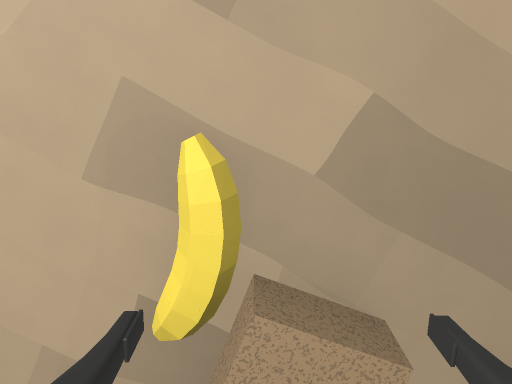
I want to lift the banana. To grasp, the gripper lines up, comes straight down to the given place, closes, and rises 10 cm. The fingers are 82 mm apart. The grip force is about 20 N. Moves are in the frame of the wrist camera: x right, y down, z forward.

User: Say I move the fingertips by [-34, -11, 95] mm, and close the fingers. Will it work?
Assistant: Yes

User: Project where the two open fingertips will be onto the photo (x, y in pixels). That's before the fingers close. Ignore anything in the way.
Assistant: [130, 240] and [286, 243]

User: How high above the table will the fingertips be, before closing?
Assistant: 7 mm

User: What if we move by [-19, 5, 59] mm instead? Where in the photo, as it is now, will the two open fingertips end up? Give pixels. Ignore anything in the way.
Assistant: [138, 288] and [327, 291]

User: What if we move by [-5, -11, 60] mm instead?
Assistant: [171, 249] and [358, 252]

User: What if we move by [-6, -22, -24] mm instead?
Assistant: [90, 254] and [447, 260]

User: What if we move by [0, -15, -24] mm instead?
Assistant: [115, 286] and [471, 292]

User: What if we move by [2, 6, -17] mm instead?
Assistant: [131, 366] and [465, 370]

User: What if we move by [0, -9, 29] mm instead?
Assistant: [167, 269] and [394, 273]
